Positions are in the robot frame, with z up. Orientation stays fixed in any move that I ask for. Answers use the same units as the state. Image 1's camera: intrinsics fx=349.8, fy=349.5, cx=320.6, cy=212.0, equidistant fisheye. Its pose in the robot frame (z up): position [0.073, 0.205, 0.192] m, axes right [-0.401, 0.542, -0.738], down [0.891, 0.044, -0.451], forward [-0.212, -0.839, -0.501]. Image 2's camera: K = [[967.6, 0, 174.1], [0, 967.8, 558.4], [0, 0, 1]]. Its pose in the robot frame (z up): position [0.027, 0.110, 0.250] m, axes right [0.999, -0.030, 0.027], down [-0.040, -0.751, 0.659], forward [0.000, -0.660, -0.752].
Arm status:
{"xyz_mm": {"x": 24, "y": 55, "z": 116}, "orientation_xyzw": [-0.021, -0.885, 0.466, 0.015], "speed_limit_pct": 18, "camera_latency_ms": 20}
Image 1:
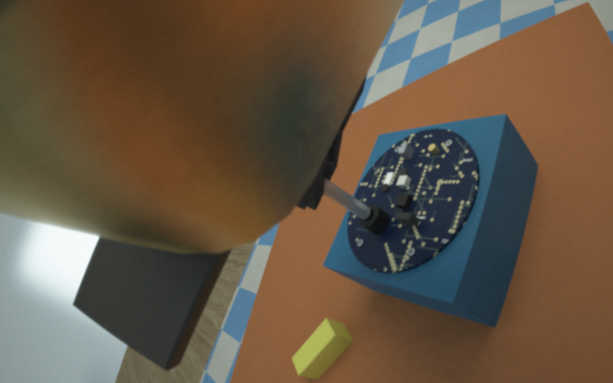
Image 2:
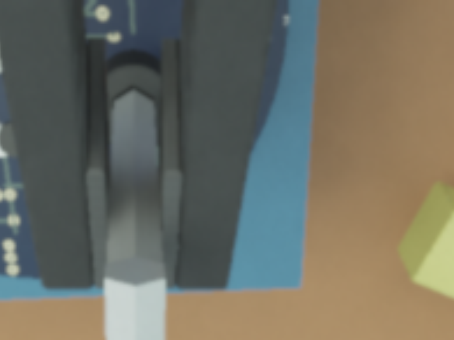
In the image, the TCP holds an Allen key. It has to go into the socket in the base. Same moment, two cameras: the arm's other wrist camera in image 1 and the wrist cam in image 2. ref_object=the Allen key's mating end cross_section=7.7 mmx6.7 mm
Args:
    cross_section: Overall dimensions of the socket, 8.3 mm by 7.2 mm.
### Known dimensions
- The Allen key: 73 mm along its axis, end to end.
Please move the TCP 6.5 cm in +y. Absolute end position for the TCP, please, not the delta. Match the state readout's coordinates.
{"x": 24, "y": 120, "z": 116}
